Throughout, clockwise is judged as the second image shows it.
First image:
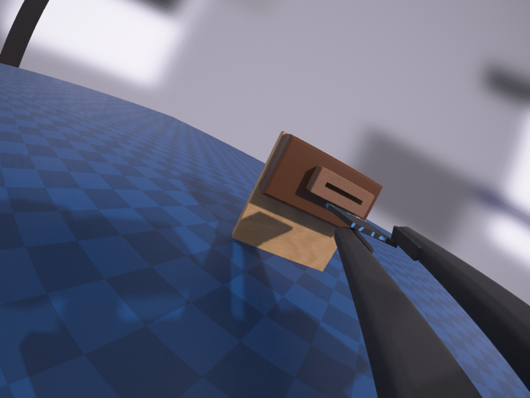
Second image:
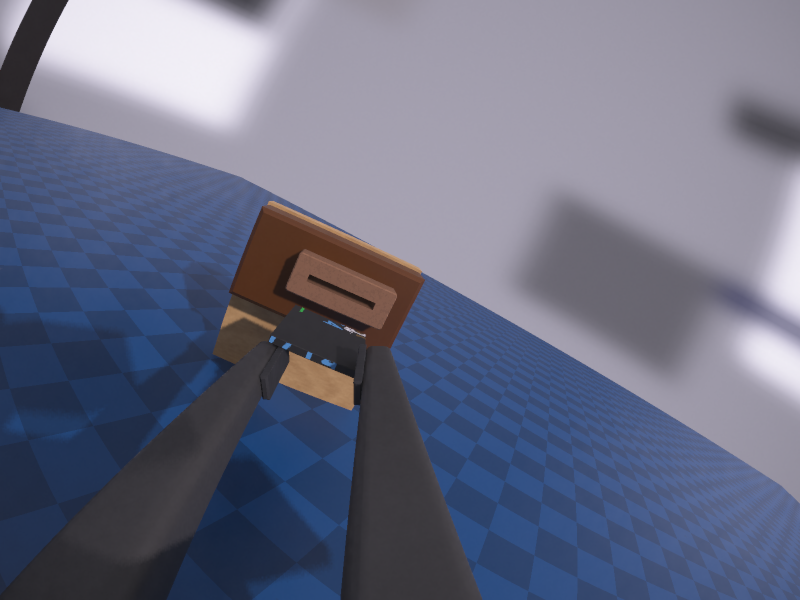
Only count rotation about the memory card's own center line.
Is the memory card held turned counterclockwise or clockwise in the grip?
clockwise

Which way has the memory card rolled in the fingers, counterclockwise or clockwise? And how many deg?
clockwise, 23°
